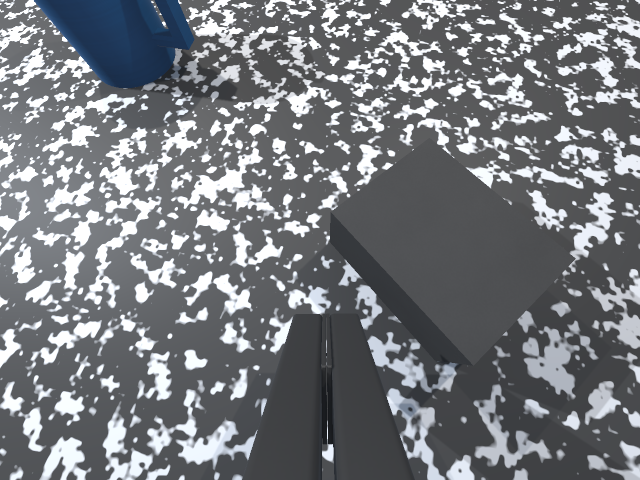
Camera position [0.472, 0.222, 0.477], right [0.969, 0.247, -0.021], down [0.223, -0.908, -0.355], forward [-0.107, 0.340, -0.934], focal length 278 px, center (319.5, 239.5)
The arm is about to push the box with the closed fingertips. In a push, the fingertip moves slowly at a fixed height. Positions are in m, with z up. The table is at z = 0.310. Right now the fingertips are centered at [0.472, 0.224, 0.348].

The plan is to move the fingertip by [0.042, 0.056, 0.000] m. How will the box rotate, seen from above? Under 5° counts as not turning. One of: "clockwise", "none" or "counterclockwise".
none

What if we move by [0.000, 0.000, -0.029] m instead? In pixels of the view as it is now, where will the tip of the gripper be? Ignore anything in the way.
[326, 340]
